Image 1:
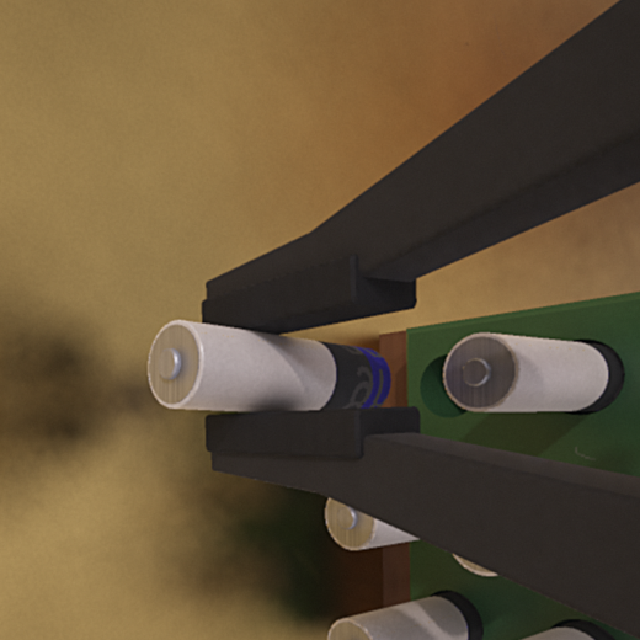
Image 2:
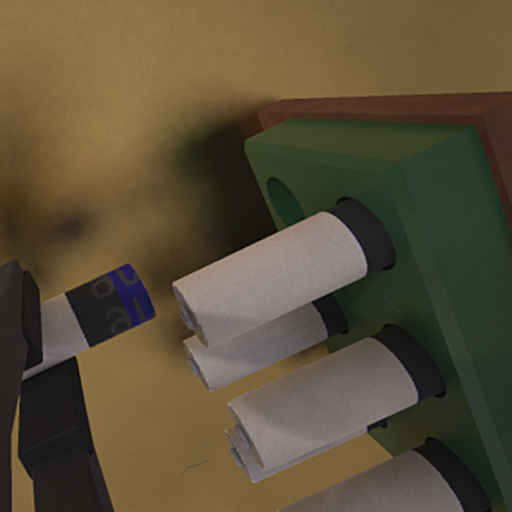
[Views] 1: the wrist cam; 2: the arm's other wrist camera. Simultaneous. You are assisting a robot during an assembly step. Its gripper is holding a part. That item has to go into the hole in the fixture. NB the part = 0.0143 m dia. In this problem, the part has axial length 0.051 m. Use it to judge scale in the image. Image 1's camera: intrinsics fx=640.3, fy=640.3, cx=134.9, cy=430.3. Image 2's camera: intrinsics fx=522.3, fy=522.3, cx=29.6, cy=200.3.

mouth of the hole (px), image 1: (448, 386)
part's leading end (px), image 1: (361, 382)
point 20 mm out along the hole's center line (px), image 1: (397, 384)
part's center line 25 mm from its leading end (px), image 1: (278, 374)
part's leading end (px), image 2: (142, 289)
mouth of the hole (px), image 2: (285, 205)
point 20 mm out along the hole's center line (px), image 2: (213, 240)
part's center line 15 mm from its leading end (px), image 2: (85, 316)
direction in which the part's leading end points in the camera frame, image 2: [0.91, -0.42, 0.03]
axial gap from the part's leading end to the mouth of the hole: 42.1 mm
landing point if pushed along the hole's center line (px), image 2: (302, 212)
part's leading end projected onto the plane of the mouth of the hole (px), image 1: (478, 386)
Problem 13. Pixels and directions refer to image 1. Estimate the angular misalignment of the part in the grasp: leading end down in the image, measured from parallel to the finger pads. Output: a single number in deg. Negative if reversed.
3
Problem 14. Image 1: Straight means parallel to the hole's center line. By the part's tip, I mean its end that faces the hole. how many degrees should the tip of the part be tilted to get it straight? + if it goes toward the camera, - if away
+4°
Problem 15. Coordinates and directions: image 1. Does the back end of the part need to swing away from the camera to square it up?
Yes
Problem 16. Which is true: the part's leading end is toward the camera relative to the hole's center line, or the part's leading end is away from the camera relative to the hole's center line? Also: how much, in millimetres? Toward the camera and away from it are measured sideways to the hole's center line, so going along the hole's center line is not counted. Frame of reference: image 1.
7.6 mm toward
